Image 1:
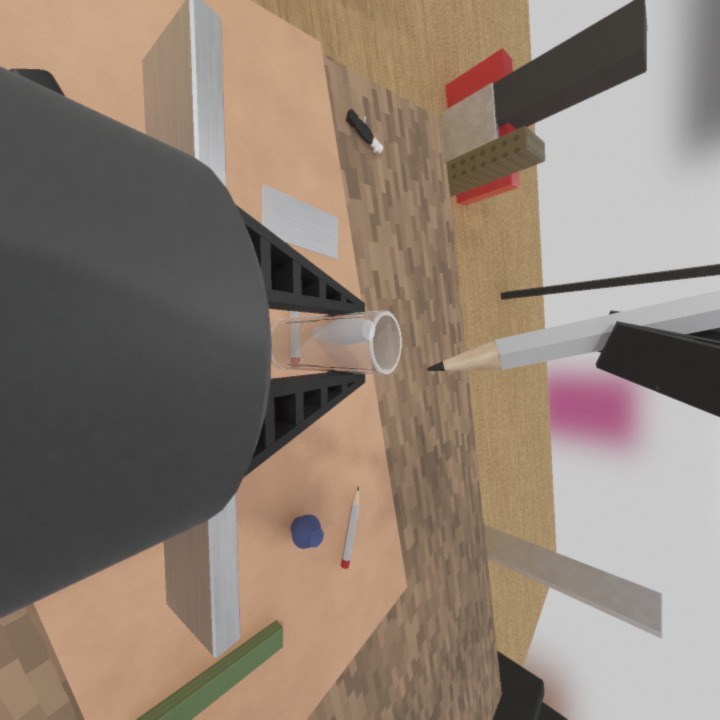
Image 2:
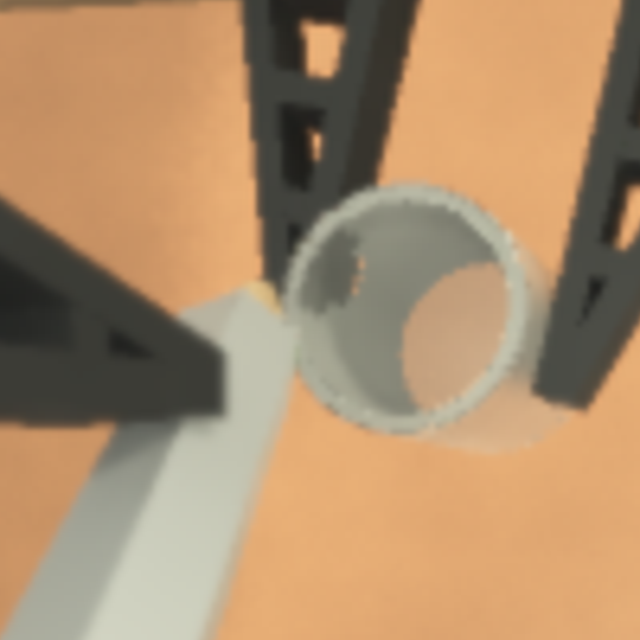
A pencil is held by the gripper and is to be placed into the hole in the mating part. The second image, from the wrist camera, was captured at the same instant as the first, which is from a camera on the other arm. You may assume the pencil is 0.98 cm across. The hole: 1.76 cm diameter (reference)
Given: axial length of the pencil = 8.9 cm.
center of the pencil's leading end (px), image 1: [427, 369]
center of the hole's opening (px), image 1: [387, 342]
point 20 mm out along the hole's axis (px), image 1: [449, 342]
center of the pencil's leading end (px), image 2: [264, 283]
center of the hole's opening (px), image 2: [401, 308]
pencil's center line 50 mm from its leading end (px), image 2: [165, 520]
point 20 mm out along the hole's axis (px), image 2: [344, 280]
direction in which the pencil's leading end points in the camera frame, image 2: [0.14, -0.42, 0.90]
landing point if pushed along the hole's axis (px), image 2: [306, 301]
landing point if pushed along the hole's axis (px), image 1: [388, 367]
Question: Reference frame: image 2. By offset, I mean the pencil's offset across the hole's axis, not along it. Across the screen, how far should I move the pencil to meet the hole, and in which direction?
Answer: 8.0 mm to the right
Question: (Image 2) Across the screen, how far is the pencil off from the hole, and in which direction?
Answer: 8.0 mm to the left
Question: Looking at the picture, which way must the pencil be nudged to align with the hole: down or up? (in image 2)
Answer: Down
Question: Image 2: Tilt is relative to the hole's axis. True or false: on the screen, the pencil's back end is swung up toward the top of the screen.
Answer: False
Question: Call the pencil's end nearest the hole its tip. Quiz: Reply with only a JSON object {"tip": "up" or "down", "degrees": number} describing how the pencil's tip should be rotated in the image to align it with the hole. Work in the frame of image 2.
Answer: {"tip": "down", "degrees": 21}
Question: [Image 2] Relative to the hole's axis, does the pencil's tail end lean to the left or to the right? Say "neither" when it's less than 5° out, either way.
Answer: right
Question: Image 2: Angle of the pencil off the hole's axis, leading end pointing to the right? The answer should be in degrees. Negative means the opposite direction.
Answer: -8
